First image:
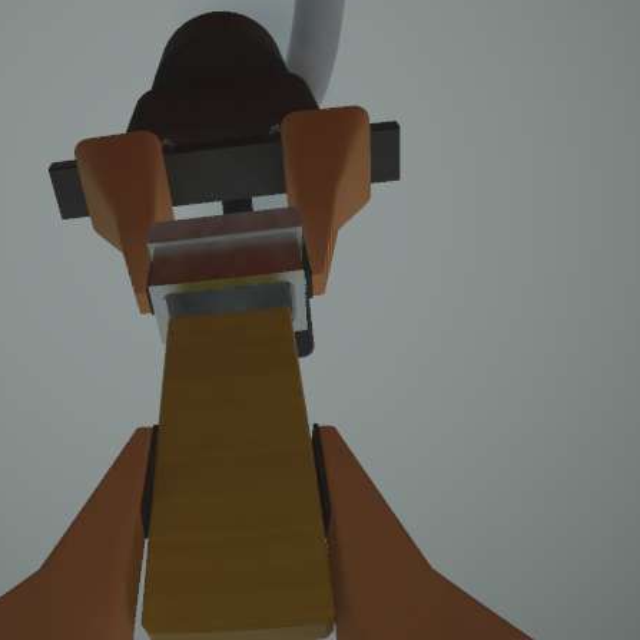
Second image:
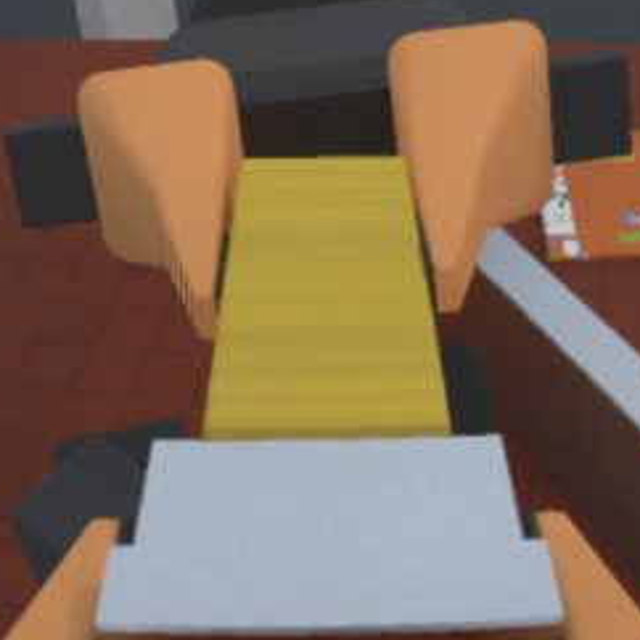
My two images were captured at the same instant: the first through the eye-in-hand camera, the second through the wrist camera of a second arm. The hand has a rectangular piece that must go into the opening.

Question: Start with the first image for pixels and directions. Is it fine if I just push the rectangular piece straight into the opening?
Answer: Yes. It's lined up and straight, so guide it straight in.
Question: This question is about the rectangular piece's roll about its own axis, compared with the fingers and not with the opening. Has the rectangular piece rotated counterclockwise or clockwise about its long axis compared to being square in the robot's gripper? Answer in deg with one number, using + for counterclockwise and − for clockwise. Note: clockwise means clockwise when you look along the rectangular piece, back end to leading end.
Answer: +6.0
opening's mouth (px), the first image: (230, 309)
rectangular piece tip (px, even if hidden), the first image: (230, 325)
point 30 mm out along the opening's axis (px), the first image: (233, 418)
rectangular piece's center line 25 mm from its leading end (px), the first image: (233, 418)
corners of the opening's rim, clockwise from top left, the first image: (164, 296), (290, 282), (293, 321), (172, 334)
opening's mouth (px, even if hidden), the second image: (327, 503)
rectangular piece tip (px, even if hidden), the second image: (327, 469)
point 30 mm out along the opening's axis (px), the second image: (325, 329)
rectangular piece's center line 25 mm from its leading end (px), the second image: (325, 328)
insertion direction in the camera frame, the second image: [0.00, 0.39, -0.92]
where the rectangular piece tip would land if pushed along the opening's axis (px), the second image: (327, 501)
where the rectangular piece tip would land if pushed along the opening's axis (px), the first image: (230, 310)
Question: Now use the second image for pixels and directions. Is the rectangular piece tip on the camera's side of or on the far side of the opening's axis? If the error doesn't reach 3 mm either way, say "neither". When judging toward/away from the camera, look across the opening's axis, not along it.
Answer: neither
